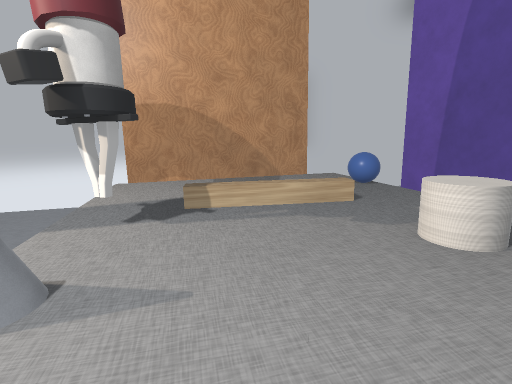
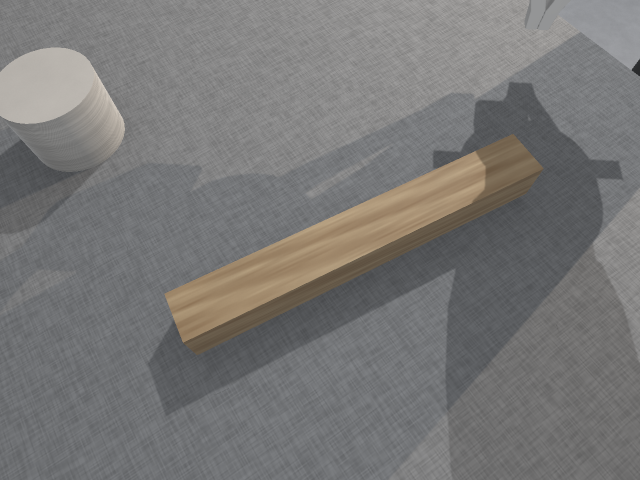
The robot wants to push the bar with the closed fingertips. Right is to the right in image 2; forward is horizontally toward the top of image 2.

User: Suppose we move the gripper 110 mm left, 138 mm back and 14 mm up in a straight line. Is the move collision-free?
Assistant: Yes.
